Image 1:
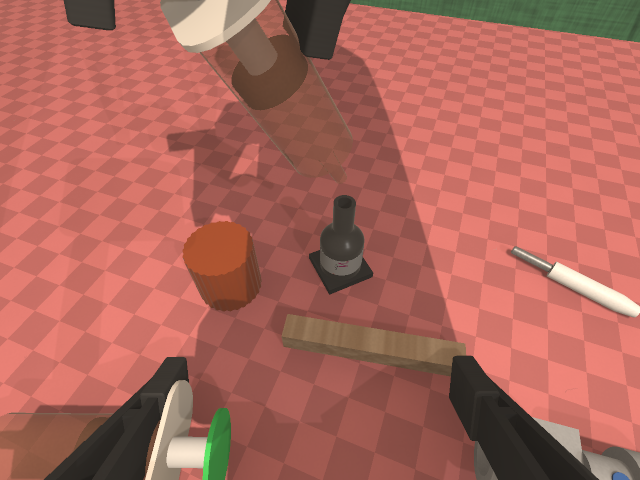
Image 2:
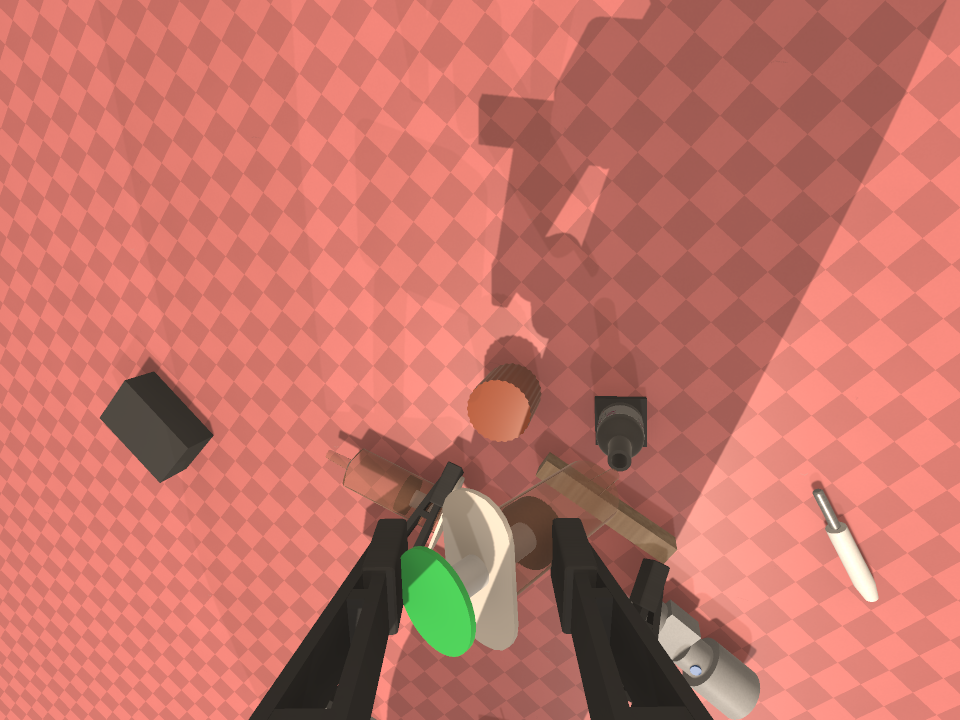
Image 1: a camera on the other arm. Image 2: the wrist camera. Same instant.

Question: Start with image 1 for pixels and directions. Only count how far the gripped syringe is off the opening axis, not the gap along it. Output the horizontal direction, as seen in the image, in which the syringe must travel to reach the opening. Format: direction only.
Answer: right
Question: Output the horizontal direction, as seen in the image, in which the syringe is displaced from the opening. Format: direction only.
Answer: left
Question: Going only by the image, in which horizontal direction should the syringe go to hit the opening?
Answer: Rightward
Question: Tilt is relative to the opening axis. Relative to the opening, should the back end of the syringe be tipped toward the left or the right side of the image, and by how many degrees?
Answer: Toward the right side, 24.5 degrees
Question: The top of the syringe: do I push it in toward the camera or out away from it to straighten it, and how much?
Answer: Out away from the camera, 12.3 degrees
